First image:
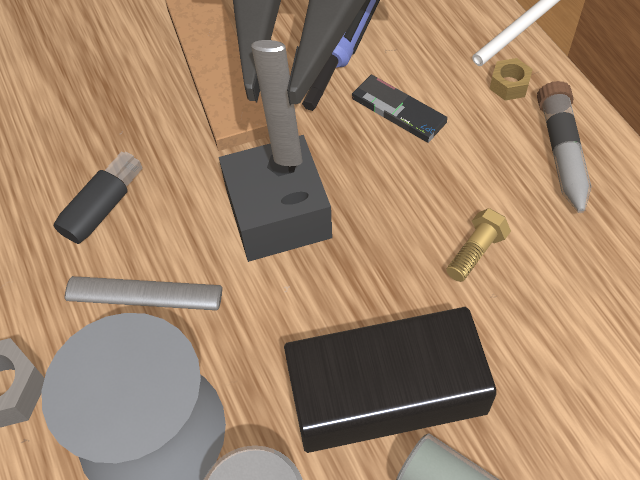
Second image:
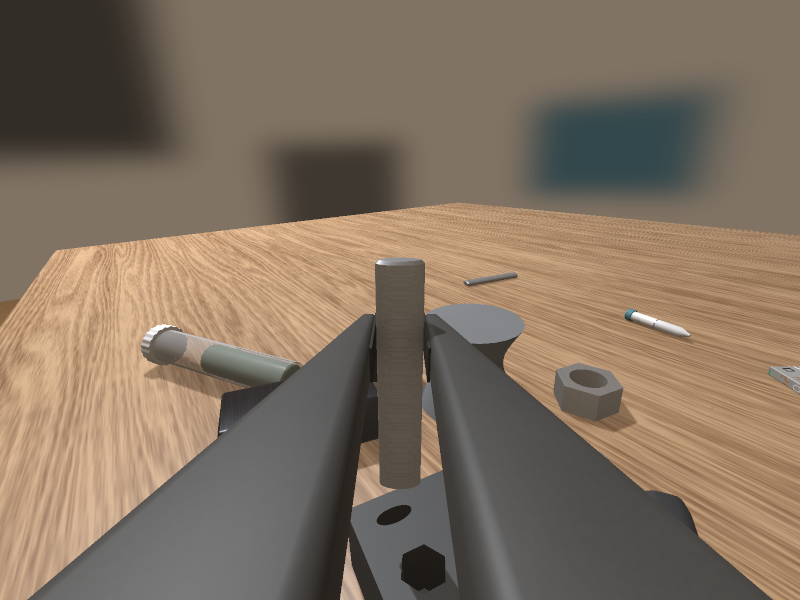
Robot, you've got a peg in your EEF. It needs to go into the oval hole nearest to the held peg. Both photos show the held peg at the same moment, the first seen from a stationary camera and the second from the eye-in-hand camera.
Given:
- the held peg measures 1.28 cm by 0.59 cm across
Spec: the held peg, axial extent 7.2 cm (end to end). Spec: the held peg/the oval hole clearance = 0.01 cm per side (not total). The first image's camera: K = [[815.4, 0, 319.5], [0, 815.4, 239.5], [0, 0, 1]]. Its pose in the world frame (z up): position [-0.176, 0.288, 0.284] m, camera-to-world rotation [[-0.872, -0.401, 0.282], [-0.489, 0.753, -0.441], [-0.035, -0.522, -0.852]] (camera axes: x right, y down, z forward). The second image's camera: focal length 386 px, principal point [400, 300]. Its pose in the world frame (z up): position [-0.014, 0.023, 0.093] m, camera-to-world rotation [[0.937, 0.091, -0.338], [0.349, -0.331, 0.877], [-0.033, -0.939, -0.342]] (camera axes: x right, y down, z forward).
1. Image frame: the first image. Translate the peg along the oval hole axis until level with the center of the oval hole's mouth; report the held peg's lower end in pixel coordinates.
[291, 187]
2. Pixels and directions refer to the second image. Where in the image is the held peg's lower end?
[400, 484]
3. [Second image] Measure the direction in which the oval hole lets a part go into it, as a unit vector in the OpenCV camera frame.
[0.03, 0.94, 0.34]
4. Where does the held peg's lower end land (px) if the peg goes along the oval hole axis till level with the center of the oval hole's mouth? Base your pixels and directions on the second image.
[401, 529]
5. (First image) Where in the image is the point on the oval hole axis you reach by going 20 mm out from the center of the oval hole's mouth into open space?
[291, 172]
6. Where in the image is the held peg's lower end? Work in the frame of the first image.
[288, 161]
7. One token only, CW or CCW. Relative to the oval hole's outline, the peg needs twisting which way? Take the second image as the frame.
CCW
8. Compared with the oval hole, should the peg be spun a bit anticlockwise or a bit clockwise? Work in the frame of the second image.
anticlockwise
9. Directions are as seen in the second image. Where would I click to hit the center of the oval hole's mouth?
[394, 514]
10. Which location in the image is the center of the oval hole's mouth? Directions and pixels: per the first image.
[294, 198]
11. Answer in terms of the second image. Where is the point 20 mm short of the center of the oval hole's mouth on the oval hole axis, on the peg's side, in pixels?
[391, 469]
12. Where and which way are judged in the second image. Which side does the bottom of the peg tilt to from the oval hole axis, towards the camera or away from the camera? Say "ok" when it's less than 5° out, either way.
ok
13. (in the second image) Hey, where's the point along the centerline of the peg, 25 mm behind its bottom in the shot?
[400, 416]
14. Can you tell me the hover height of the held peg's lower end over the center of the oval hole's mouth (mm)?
19.4
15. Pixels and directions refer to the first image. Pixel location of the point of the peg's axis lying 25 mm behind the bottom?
[282, 125]
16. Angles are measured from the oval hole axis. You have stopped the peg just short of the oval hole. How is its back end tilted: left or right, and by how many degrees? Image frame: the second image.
Right, 1.9°
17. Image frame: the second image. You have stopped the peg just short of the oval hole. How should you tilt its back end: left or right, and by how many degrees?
Left, 1.9°
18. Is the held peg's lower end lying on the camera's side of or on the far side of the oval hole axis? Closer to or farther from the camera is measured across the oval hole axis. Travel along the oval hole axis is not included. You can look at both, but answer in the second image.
Camera's side
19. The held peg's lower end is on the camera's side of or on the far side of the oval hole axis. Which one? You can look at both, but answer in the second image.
Camera's side
